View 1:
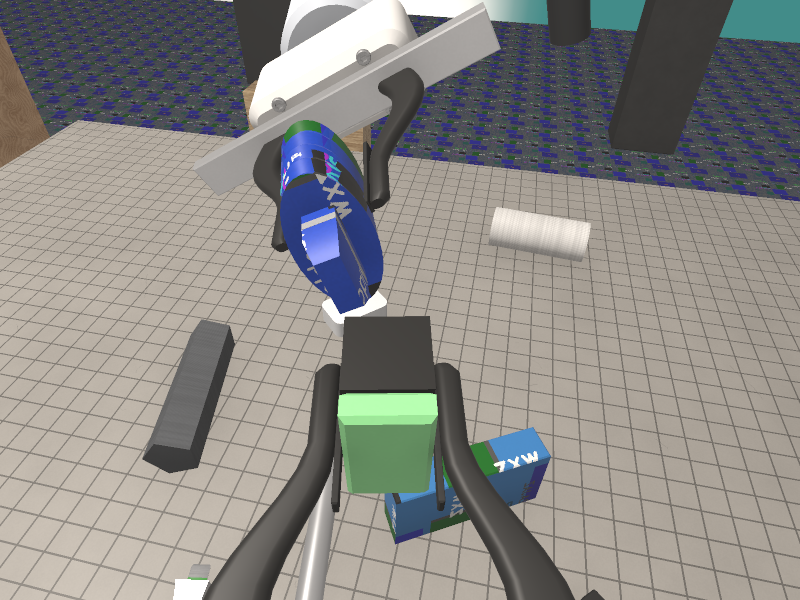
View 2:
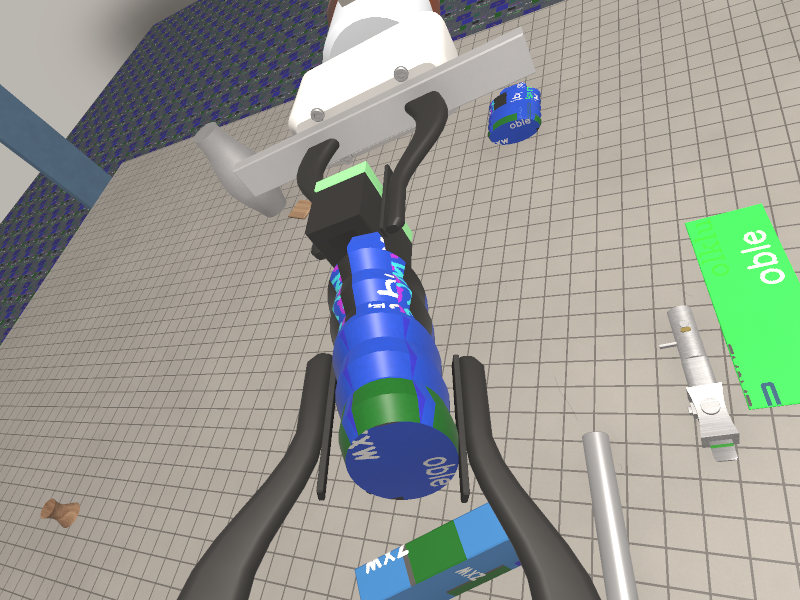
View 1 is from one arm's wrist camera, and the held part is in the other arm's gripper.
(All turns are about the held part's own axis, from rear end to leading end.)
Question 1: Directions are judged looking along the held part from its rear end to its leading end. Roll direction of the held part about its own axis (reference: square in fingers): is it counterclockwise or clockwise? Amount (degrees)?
Counterclockwise, 10°

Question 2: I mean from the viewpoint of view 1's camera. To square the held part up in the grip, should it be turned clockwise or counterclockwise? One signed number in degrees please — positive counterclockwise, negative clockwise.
10
